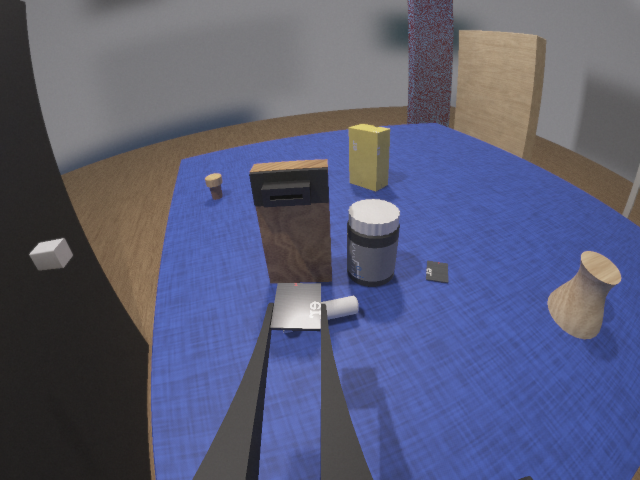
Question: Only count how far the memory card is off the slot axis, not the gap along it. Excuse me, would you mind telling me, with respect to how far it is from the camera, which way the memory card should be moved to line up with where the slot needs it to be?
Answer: Nearer the camera
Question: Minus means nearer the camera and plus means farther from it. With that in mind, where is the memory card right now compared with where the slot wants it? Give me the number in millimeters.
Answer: +9 mm
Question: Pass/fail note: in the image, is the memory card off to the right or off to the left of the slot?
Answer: Off to the right
